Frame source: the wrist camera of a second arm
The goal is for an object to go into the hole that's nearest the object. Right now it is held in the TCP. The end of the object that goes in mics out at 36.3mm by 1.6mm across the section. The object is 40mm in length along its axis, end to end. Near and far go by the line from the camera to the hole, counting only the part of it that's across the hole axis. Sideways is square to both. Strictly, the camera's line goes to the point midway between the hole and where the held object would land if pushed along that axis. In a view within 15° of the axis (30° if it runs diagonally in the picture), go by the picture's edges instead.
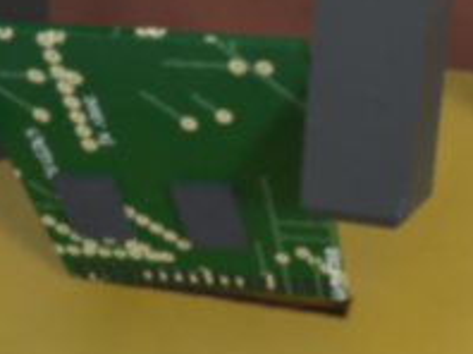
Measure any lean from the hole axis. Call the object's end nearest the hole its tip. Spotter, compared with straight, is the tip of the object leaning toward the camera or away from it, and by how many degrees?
Toward the camera, 8.1°
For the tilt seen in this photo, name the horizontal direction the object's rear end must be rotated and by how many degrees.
Left, 7.6°
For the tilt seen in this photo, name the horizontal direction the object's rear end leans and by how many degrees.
Right, 7.6°
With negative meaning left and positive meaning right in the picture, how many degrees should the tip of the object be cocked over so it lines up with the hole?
7.6°
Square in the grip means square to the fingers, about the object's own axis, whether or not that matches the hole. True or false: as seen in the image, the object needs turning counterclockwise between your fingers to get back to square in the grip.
False
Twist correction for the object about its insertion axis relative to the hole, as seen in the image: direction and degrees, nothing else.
clockwise 4.9°
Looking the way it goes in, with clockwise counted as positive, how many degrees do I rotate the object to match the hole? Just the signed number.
+4.9
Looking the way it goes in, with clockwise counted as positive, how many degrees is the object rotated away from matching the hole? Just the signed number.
-4.9
